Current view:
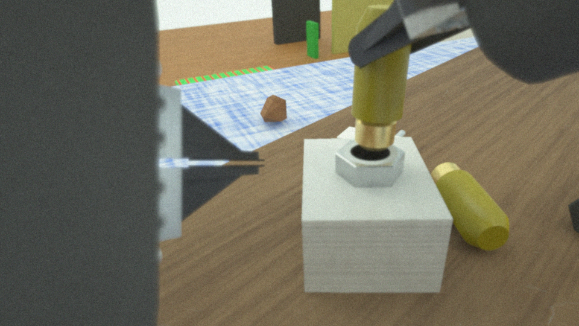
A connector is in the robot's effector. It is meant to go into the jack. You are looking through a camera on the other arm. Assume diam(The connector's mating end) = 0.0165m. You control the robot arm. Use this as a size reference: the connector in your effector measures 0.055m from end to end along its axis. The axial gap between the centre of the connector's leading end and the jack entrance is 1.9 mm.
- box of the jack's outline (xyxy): [350, 143, 390, 161]

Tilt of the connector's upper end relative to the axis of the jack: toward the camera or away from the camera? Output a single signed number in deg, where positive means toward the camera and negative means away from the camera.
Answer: -2

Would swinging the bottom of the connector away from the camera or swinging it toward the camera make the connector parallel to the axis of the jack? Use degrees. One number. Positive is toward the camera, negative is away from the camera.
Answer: -2

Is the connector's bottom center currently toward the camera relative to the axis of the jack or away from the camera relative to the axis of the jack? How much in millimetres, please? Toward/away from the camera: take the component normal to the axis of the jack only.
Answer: 2.7 mm away
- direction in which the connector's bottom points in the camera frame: [0.01, 0.89, 0.46]
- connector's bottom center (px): [373, 145]

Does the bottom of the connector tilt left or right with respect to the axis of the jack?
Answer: left
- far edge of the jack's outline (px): [370, 143]
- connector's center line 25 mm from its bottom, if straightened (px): [377, 88]
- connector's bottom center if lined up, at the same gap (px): [370, 147]
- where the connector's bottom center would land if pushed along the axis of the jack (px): [373, 149]
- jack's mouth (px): [370, 151]
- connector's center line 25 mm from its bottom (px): [379, 87]
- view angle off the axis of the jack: 63°
